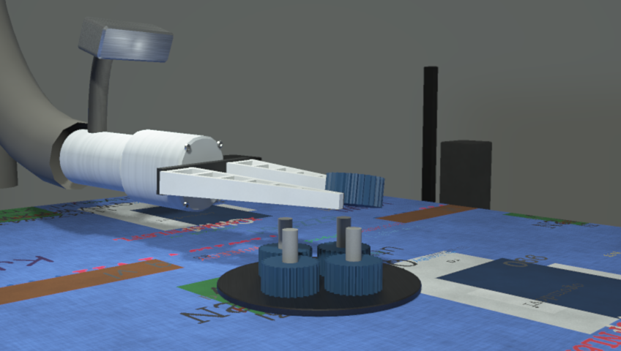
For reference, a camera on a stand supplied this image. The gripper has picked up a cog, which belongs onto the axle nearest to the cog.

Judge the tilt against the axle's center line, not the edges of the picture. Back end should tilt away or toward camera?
toward
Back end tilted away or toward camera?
away
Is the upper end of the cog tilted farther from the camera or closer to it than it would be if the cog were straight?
farther
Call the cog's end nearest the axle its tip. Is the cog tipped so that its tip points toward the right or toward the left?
Its tip points toward the left.
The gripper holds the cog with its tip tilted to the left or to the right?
The tip is tilted to the left.
